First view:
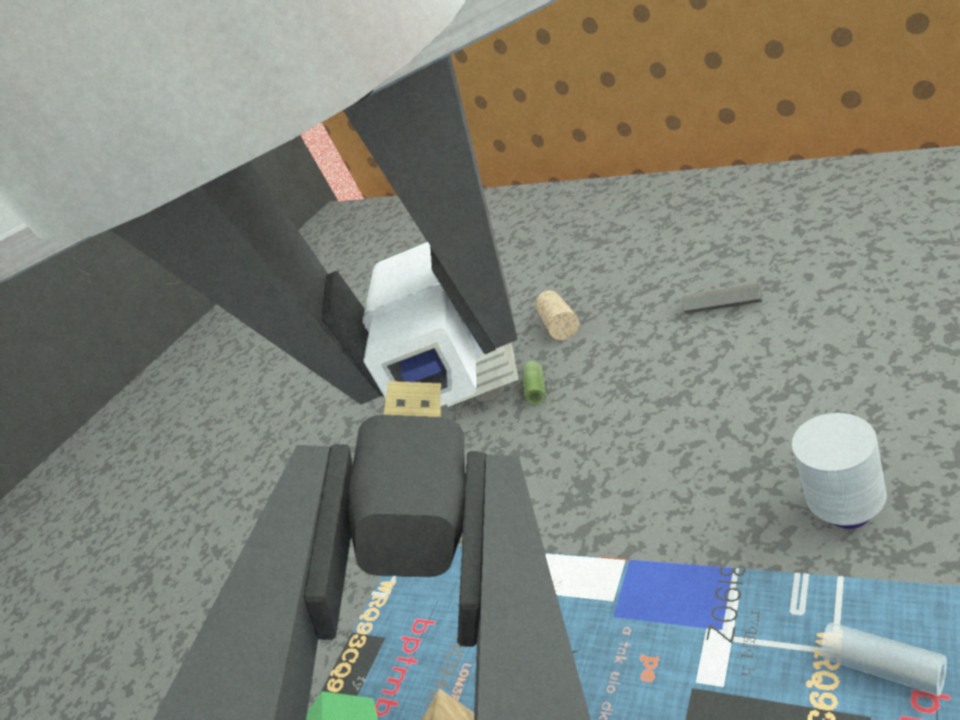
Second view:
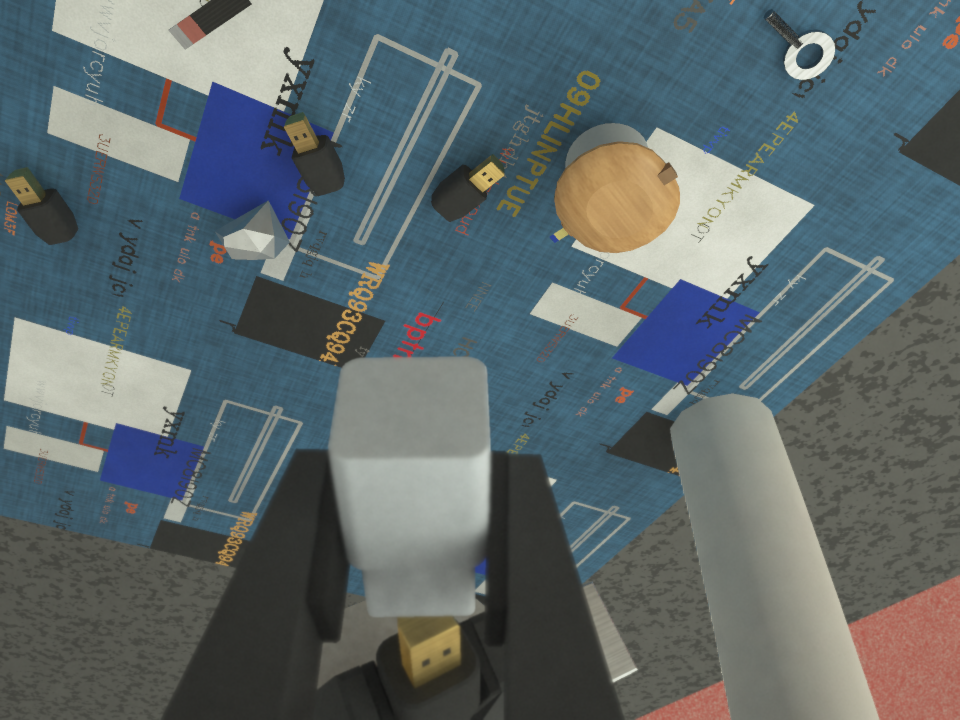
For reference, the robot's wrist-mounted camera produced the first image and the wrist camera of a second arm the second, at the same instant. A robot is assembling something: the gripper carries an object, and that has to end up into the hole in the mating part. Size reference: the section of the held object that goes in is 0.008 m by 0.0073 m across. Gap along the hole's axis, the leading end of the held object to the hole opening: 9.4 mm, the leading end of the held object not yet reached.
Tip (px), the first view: [413, 401]
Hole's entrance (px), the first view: [420, 375]
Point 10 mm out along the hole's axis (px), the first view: [418, 410]
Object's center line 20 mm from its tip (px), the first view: [408, 488]
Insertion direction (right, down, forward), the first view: [-0.02, -0.53, 0.85]
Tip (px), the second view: [424, 617]
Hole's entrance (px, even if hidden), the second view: [422, 572]
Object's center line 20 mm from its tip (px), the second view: [429, 681]
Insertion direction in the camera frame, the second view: [0.01, -0.75, -0.66]
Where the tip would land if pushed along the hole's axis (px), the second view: [421, 581]
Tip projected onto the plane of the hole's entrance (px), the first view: [416, 368]

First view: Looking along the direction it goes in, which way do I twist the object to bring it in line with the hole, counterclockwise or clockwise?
Twist it 27° counterclockwise.

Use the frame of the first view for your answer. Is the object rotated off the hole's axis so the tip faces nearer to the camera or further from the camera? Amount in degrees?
0°

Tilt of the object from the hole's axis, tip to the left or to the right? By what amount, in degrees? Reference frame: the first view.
1° left

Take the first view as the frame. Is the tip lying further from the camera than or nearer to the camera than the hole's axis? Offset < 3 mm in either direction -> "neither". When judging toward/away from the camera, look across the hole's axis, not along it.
neither

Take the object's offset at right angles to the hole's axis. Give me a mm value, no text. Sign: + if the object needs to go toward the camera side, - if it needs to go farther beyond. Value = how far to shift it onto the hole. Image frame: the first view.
-1

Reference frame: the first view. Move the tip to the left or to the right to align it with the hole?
Right

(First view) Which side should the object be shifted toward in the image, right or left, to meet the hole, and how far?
Right, 1 mm

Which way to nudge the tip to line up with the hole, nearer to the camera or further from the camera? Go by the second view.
Further

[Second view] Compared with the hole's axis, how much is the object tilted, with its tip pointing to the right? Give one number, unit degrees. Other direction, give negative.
0
